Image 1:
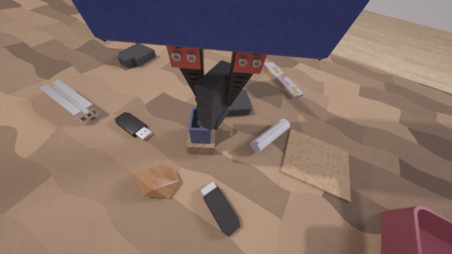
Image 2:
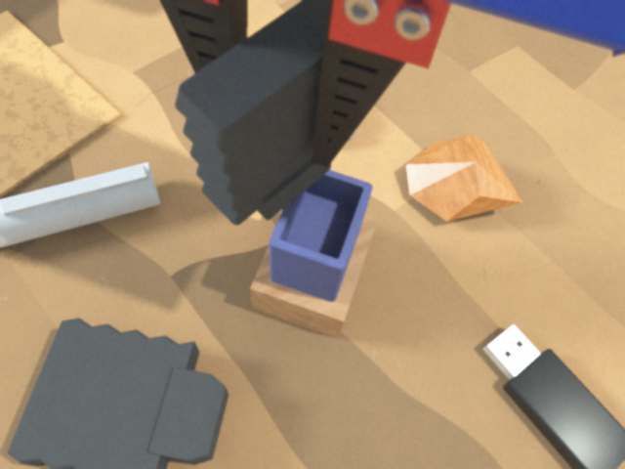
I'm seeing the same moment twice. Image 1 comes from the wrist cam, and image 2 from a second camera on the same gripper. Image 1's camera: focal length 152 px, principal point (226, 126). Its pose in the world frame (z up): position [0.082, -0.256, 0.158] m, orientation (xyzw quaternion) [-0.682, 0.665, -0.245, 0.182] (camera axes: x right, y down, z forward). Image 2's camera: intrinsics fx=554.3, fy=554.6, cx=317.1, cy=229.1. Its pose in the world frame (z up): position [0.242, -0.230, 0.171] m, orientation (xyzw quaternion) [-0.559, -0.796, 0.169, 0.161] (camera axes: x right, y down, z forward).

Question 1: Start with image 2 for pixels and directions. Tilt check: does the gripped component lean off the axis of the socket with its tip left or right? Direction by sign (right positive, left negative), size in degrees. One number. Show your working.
Tip at (280, 182)
30 mm back along its center line: (278, 116)
If it were straight, that would be at (280, 109)
The difference has a component of 2.2 px left
At about 4.64 px/mm, that's 2.2 / 4.64 = 0.5 mm
Its back end leans asin(0.5 / 30) = 1° that way, so its tip points right
So: 1
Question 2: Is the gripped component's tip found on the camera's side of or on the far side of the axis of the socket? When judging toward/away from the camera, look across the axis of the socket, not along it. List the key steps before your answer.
Image 2: tip at (280, 182), socket at (323, 212)
Image 1: tip at (215, 121), socket at (200, 118)
Let g be the gap along the axis, d the offset away from image 2's camera, and s the offset to the right in image 2
s ≈ -12.0 mm
In image 2 it looks 6.2 mm out along the axis: 0.48 g + 0.87 d + 0.07 s = 6.2
In image 1 it looks -3.3 mm out along the axis: 0.62 g - 0.78 d - 0.1 s = -3.3
Solving: g = 1.7 mm, d = 7.1 mm
So: far side
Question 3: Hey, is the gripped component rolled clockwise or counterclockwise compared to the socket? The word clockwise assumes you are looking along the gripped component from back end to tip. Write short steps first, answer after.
Across its tip, its midline runs from (254, 202) to (304, 162)
Matched to the socket, that would run from (267, 210) to (291, 154)
So it's rolled about 27° clockwise
So: clockwise
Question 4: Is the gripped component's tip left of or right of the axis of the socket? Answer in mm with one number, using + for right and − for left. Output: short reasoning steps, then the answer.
Tip at (280, 182), socket at (323, 212)
Gap along the axis ≈ 1.7 mm
Pushed straight in, it lands at (279, 185)
Its miss has a component of 45.2 px left
Scale that way ≈ 3.77 px/mm
Offset = 45.2 / 3.77 = 12.0 mm
So: -12.0
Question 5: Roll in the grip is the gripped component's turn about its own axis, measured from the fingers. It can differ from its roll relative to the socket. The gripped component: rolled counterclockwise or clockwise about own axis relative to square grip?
clockwise
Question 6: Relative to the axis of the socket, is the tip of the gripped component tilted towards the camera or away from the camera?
away
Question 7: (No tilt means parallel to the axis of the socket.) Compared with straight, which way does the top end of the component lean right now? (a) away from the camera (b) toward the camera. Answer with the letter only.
b
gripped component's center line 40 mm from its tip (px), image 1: (216, 85)
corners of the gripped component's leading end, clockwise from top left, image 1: (213, 112), (225, 117), (216, 130), (204, 124)
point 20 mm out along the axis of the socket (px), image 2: (329, 171)
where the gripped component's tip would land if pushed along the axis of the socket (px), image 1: (214, 122)
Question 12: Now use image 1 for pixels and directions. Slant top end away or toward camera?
toward
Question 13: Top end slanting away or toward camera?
away
